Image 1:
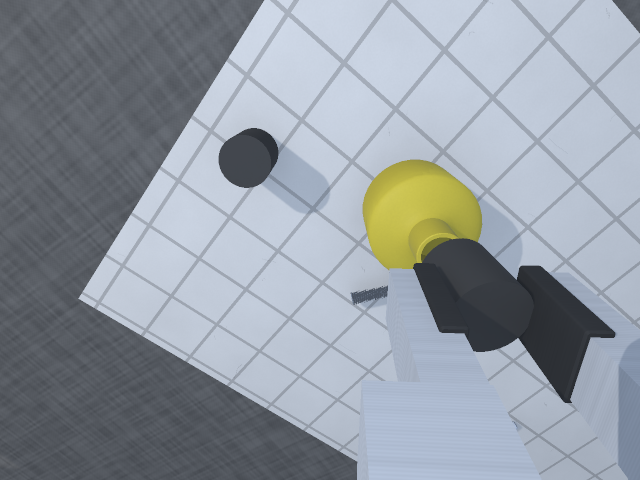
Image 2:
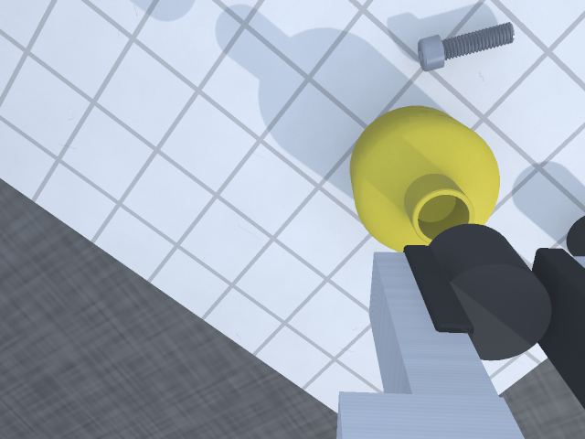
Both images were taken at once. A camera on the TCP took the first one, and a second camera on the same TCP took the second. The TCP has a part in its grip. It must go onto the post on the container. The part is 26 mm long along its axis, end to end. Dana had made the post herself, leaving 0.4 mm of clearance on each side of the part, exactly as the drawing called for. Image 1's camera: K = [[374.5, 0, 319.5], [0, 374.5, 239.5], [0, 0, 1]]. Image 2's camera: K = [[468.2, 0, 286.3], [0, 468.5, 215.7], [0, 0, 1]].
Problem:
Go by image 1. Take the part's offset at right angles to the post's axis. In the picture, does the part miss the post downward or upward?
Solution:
It misses upward in the picture.
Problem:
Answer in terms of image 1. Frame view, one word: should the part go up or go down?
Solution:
down
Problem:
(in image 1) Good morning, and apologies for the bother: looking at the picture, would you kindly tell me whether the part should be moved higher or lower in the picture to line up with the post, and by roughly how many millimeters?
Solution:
Lower, by 5.0 mm
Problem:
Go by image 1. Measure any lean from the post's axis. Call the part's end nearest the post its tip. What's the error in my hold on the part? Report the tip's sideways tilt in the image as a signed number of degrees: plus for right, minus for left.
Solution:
-4°
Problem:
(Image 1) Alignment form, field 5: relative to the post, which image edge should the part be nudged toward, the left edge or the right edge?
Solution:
Right edge
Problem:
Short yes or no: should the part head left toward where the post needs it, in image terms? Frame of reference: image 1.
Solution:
No
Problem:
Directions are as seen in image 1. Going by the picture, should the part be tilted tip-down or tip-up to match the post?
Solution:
tip-down
